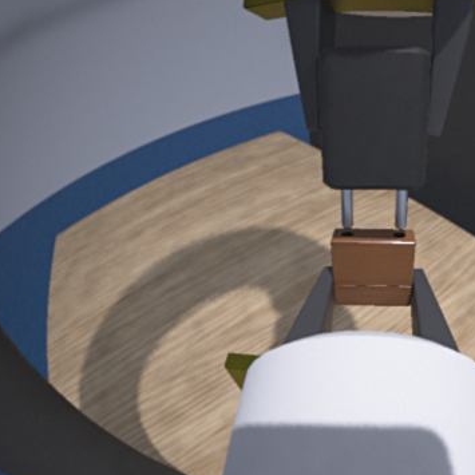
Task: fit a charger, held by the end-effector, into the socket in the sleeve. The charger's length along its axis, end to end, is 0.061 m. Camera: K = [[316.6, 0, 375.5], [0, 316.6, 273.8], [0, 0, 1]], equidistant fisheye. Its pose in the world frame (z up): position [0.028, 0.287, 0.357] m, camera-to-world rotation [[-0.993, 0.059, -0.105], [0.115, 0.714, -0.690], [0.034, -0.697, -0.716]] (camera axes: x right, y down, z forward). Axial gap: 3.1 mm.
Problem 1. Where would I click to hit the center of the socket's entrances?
x=373, y=234
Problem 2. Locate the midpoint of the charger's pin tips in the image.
x=373, y=226
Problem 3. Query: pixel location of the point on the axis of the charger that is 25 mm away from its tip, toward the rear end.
x=374, y=158
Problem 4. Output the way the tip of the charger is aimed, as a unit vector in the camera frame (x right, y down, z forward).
[-0.01, 0.84, 0.54]
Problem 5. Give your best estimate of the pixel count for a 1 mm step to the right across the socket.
2.7
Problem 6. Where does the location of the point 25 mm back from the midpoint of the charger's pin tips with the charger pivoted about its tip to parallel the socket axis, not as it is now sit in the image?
x=374, y=158
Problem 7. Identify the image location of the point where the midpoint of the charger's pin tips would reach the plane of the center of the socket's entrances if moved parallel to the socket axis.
x=373, y=234
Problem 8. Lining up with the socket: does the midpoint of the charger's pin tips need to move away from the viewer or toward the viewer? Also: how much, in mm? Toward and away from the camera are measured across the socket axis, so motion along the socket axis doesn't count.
0.1 mm toward
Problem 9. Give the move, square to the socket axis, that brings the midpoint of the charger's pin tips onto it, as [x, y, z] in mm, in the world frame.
[0.1, 0.1, 0.0]
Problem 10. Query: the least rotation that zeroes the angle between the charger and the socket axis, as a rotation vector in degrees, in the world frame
[0, 0, 0]
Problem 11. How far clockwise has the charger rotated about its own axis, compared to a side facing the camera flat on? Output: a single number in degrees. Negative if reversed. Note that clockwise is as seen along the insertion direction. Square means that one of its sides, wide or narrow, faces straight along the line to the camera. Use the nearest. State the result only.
1
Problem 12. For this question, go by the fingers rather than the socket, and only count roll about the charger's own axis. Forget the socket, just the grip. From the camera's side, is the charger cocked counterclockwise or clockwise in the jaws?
counterclockwise
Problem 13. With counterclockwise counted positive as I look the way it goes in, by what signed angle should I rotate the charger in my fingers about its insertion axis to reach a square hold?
-7°
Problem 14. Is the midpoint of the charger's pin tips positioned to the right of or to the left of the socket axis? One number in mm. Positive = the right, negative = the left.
0.1
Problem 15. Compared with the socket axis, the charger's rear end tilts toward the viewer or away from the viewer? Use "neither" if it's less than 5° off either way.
neither
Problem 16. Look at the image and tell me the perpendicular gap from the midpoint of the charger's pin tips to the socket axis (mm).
0.2
